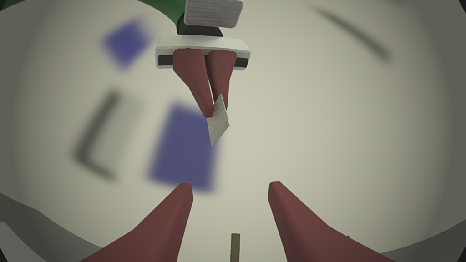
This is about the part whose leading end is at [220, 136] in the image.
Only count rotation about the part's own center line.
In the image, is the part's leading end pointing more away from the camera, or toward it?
toward
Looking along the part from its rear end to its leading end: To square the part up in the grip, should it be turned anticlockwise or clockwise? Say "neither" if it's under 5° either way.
clockwise
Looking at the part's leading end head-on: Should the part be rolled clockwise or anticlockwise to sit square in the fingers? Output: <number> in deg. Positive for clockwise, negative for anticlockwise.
-18
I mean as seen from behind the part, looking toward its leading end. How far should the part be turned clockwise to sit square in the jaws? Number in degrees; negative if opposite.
18
